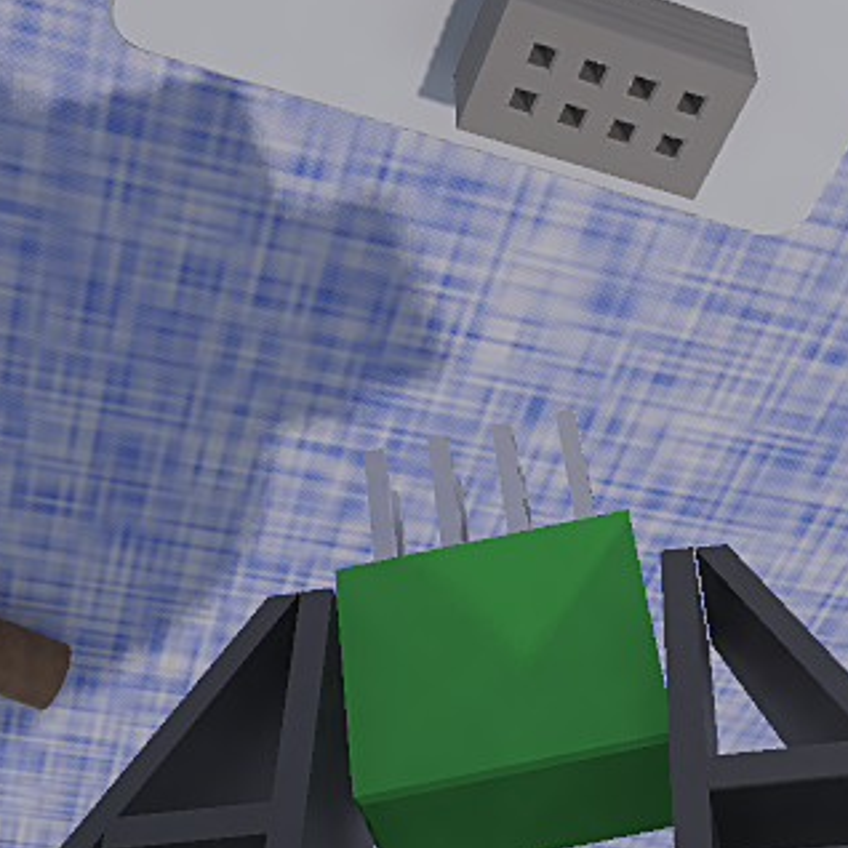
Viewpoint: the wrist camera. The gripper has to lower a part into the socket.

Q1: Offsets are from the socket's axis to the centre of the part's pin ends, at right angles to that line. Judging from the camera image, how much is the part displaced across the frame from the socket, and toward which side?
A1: 9.5 mm toward the left
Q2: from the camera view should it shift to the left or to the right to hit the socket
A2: to the right
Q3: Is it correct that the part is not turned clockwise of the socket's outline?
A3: Yes
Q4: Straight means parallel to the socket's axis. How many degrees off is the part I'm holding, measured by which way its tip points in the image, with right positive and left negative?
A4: -4°
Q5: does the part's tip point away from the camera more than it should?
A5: no
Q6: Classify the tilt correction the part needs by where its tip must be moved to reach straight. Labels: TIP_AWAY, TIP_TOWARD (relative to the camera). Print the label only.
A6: TIP_AWAY
